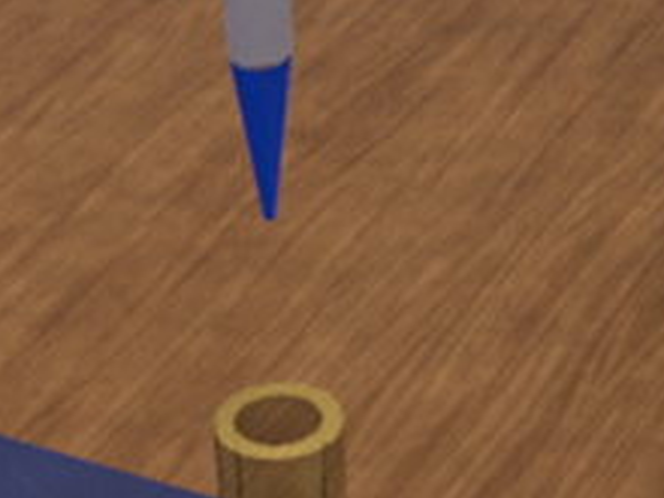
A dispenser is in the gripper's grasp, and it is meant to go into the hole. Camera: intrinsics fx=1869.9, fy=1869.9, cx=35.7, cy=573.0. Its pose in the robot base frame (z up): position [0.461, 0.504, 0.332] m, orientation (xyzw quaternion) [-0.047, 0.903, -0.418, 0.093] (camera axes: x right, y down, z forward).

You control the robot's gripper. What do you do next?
It's lined up and straight, so guide it straight in.
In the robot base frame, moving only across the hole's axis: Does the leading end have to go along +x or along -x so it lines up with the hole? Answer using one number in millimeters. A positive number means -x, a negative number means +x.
-0.5
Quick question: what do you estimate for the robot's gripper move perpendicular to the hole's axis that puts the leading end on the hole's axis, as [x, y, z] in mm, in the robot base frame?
[0.5, -1.1, 0.0]
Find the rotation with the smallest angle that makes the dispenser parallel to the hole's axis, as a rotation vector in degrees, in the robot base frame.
[0, 0, 0]
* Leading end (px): (269, 218)
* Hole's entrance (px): (278, 419)
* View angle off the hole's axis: 54°
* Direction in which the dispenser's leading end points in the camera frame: [0.13, 0.76, 0.63]
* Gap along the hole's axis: 32.7 mm
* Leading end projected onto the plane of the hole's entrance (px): (281, 424)
